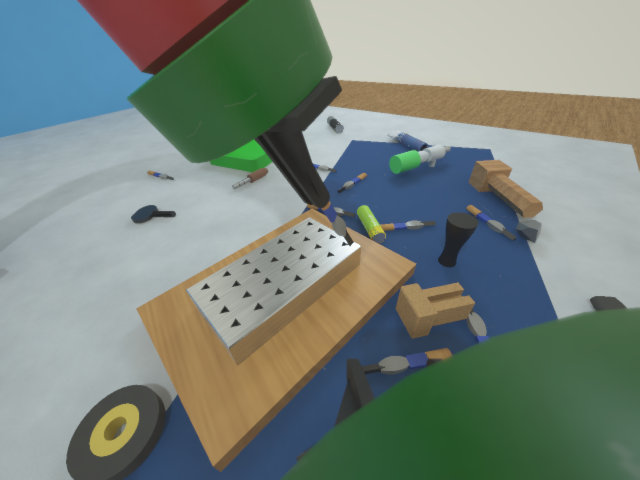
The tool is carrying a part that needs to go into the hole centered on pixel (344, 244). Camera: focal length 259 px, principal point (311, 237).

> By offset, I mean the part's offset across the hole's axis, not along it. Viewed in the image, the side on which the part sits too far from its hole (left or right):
Right
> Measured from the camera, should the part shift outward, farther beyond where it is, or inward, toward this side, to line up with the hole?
Outward
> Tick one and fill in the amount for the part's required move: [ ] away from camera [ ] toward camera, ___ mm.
Away from camera, 6.6 mm
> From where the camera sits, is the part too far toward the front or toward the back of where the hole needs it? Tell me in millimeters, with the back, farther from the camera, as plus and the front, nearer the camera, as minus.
-6.6 mm
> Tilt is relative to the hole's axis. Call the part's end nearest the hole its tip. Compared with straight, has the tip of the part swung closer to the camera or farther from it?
farther
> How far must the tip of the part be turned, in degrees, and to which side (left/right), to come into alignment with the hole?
23.3 degrees, left
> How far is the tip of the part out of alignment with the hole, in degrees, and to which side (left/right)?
23.3 degrees, right
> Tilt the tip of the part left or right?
Left
